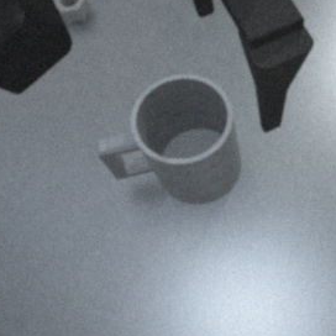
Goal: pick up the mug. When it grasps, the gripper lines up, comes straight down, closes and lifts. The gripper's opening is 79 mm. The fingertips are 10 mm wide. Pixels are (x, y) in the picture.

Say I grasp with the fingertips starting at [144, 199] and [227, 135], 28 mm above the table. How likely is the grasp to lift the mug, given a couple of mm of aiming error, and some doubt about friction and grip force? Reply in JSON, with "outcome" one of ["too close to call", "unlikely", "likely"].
{"outcome": "unlikely"}
